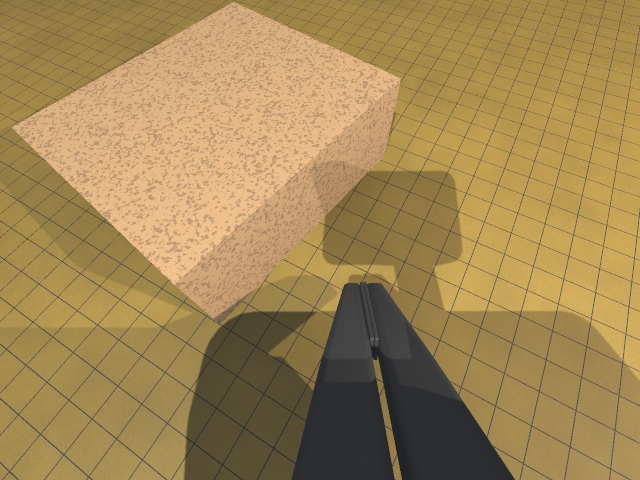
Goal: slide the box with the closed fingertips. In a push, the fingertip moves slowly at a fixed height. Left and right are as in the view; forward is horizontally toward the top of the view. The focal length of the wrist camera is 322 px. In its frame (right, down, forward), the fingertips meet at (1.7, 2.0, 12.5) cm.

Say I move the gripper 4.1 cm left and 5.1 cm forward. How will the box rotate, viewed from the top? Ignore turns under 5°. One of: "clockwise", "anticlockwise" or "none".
none

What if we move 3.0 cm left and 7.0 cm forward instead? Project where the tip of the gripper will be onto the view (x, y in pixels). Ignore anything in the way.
(292, 156)
